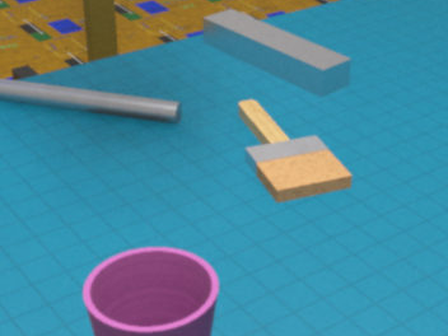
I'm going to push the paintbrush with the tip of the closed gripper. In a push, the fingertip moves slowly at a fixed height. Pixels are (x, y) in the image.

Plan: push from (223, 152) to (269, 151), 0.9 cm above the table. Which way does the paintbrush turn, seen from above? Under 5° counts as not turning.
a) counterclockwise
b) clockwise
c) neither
c
